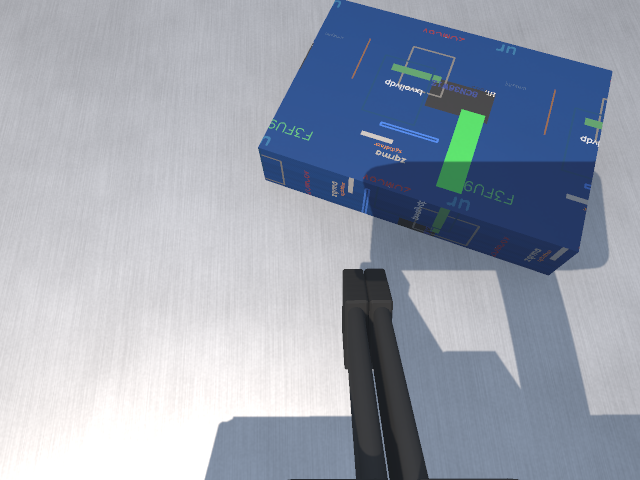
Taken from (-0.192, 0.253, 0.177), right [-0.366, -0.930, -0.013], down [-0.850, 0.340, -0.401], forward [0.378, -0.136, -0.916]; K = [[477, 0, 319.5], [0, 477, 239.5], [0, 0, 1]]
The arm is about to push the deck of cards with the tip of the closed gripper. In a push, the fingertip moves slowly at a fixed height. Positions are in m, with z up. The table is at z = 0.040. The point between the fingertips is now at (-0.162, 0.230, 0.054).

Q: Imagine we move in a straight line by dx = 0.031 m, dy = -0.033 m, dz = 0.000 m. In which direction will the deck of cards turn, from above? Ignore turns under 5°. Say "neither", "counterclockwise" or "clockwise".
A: neither
